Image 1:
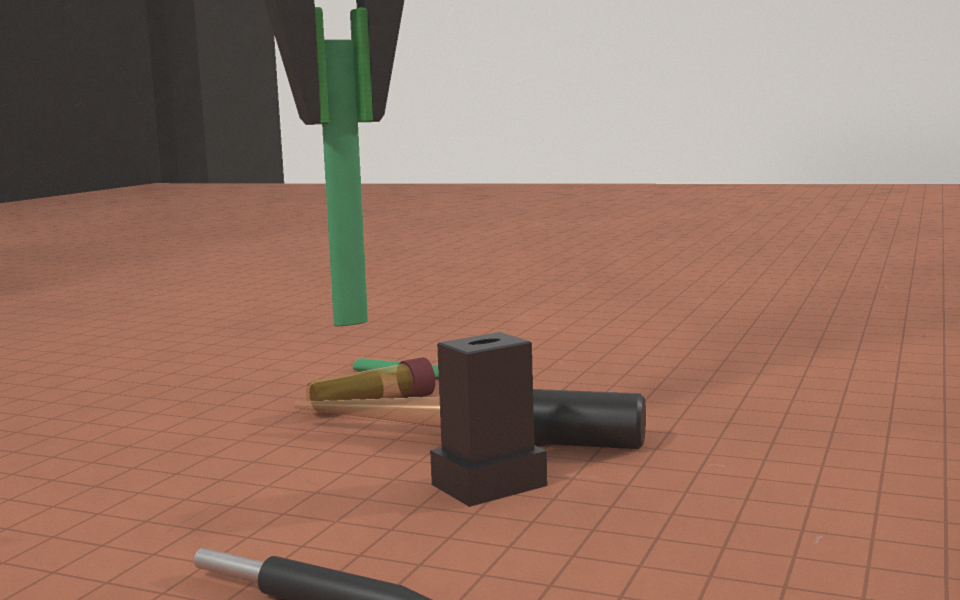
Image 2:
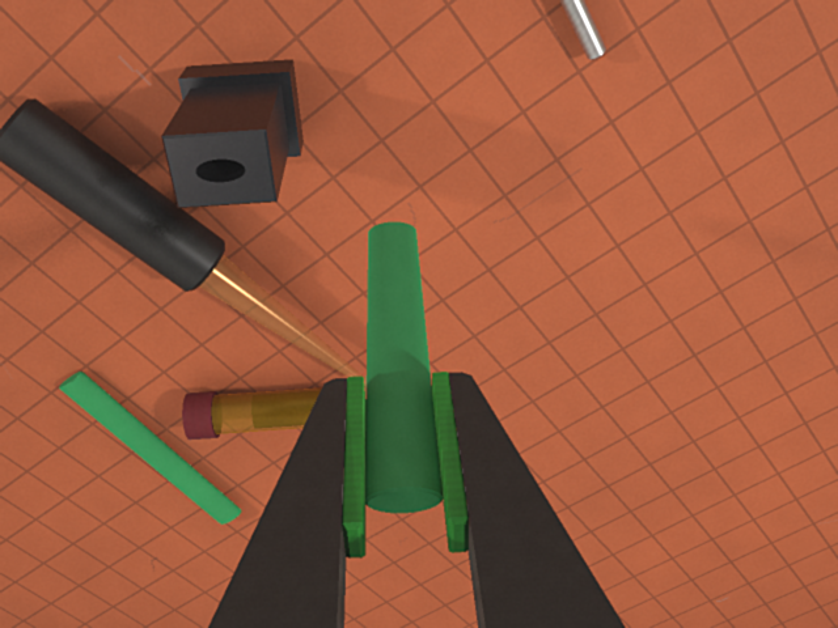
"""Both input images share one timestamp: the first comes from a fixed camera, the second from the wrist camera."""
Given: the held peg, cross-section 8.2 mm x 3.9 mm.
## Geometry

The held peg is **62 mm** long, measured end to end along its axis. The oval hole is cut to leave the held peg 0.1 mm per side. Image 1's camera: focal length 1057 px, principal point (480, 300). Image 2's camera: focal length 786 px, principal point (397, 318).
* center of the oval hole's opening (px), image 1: (484, 341)
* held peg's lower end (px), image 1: (351, 323)
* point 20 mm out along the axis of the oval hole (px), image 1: (481, 255)
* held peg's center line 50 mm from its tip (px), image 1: (338, 95)
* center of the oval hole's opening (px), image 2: (220, 170)
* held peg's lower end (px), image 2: (392, 231)
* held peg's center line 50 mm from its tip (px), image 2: (400, 428)
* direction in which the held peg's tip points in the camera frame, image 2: [-0.03, -0.55, 0.83]
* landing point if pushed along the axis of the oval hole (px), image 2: (391, 214)
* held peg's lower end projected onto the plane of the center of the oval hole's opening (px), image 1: (352, 352)
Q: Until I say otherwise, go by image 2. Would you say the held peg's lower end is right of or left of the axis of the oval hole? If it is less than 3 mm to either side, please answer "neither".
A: right
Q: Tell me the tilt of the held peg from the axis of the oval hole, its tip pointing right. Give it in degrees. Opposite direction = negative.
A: 0
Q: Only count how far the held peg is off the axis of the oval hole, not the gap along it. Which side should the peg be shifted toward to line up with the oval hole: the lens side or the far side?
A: the lens side
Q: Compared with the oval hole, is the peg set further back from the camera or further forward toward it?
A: Further back
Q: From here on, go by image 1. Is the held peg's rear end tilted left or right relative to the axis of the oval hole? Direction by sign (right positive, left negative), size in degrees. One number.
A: 0
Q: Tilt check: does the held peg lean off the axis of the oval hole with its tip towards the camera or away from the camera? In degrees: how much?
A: 0°
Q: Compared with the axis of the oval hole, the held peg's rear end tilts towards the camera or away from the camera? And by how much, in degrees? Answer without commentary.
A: 0°
